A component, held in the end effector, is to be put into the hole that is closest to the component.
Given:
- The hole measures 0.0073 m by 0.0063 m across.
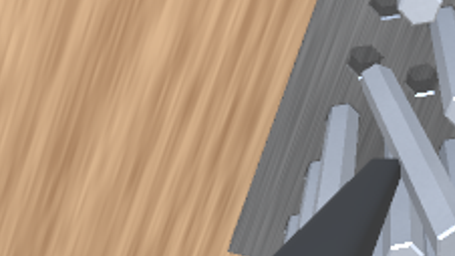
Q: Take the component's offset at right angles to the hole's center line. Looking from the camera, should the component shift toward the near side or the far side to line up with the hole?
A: Far side
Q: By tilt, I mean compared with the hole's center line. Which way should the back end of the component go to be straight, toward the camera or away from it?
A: Toward the camera, by 4°.
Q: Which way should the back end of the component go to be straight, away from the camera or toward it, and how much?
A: Toward the camera, 4 degrees.
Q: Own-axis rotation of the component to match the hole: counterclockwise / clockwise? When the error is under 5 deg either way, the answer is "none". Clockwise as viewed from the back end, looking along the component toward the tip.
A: clockwise
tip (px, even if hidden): (376, 77)
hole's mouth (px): (364, 61)
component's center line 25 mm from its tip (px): (406, 139)
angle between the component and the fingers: 25 deg
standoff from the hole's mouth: 11.3 mm
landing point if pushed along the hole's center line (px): (376, 58)
